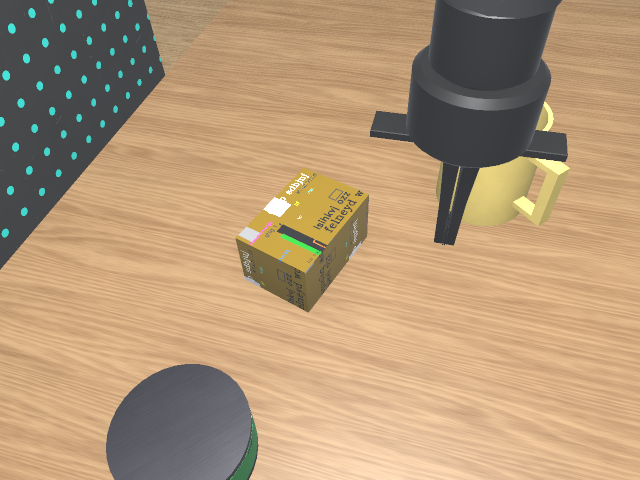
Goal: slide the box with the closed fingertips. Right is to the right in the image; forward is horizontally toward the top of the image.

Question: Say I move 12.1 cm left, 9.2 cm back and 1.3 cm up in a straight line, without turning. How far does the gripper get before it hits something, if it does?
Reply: All the way
